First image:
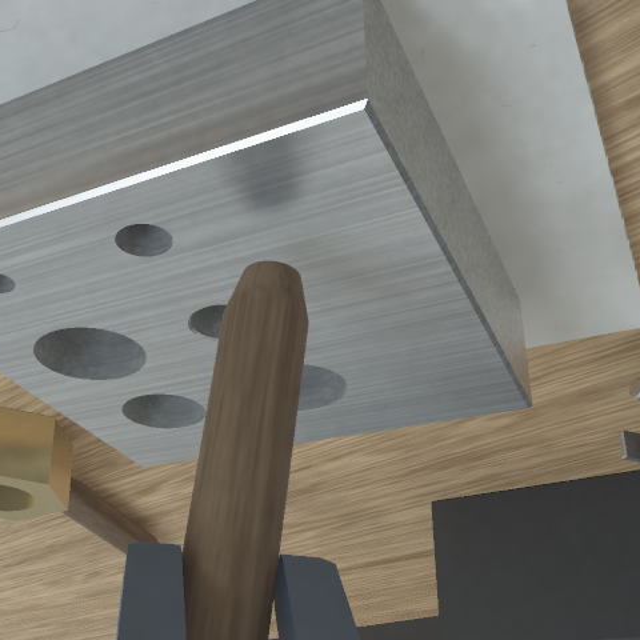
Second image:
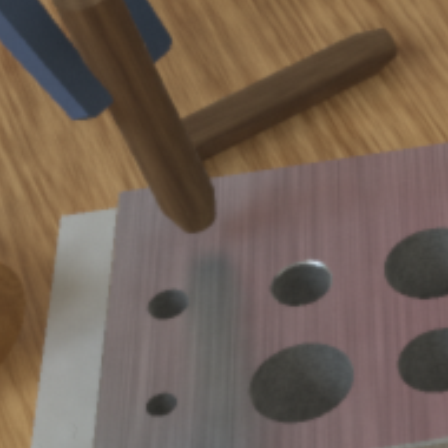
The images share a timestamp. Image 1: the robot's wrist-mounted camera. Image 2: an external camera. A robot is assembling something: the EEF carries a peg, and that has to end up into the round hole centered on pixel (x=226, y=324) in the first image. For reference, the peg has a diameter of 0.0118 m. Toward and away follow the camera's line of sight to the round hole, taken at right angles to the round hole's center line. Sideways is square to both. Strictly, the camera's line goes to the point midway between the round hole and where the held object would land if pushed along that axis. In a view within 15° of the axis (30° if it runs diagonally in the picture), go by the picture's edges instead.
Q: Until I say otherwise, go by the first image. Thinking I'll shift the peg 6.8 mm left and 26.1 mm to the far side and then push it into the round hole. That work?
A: No. Swing the peg's back end 7° right, pivoting on its leading end. Then make that move, and slide it straight in.
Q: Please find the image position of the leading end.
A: (271, 277)
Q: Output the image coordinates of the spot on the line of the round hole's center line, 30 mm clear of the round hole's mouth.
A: (222, 491)
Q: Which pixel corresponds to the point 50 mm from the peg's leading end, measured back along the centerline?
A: (219, 625)
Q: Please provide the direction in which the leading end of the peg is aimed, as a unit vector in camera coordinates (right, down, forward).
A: [0.20, -0.89, 0.41]
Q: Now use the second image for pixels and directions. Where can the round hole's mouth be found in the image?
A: (301, 283)
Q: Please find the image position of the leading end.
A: (197, 218)
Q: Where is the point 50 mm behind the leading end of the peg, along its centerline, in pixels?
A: (116, 57)
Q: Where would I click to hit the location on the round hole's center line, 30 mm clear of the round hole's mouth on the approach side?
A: (271, 179)
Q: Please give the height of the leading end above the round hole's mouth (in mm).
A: 7.0 mm
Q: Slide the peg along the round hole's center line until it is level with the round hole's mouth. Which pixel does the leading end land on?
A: (205, 241)
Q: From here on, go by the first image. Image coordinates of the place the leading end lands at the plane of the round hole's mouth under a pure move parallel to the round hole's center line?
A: (272, 235)
